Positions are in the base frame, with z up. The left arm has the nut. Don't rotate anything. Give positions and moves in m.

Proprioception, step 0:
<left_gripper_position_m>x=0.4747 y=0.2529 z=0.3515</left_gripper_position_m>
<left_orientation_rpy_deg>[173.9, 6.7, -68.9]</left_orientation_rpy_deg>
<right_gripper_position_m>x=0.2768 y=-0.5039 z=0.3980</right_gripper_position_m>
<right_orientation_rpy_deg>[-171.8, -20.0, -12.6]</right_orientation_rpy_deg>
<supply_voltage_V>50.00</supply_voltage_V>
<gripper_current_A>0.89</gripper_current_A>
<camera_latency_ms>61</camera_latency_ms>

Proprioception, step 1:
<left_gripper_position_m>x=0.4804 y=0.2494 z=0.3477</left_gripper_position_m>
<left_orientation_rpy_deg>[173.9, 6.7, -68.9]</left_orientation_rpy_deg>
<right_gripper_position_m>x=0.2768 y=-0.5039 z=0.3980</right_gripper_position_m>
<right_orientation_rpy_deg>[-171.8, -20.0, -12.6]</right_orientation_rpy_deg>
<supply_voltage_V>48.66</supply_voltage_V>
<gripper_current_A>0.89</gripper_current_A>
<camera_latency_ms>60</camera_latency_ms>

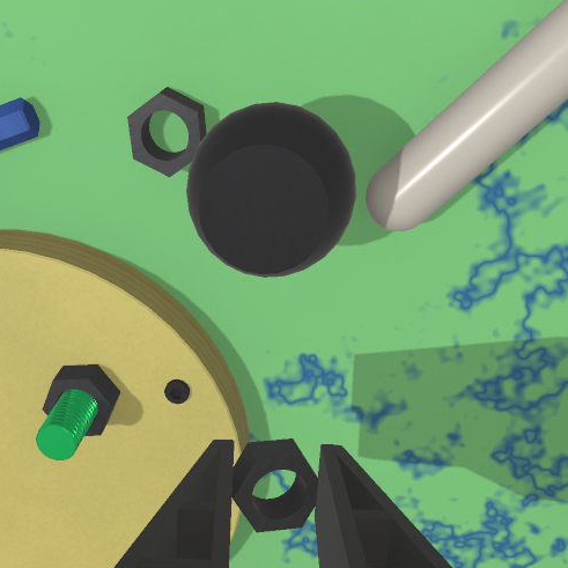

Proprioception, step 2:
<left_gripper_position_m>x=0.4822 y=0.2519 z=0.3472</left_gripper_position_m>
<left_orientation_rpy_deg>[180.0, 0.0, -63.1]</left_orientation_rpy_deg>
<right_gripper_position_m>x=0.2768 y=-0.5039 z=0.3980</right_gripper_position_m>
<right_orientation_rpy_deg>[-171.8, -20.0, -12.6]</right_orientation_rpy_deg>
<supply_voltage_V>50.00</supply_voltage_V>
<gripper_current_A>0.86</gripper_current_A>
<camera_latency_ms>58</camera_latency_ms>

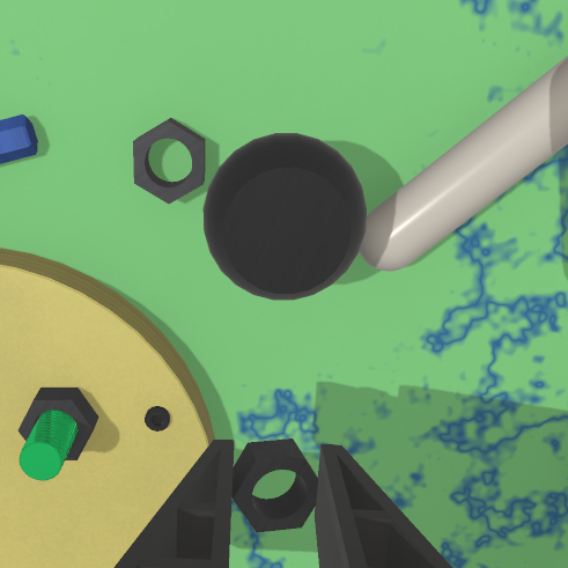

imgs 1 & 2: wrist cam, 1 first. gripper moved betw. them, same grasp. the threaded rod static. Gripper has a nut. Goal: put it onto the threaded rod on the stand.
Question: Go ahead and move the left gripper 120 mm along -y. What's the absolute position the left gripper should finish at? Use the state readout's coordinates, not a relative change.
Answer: x=0.4822 y=0.1319 z=0.3472
